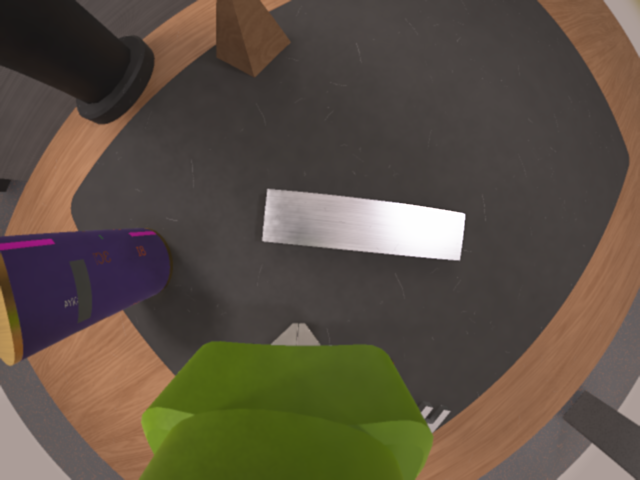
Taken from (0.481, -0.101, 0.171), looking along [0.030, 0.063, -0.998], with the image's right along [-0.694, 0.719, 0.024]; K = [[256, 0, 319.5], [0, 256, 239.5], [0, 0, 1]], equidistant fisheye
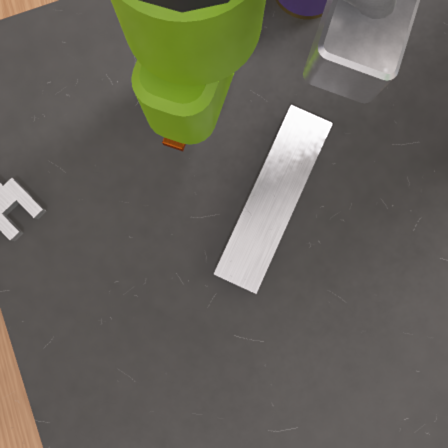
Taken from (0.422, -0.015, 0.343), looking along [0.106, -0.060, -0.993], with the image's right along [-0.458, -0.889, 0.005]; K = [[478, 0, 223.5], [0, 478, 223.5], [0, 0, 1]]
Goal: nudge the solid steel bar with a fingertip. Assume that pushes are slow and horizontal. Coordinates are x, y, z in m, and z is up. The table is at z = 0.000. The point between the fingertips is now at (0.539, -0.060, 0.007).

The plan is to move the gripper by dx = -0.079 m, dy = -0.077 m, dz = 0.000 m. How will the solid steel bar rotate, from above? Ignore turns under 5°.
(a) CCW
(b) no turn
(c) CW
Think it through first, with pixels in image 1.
The push goes from (299, 327) to (297, 161).
In image 1, it goes mostly up.
The center of mass is at (369, 225).
The push's line passes left of the center of mass.
Pushing up, left of the center of mass, turns it clockwise.
Answer: c
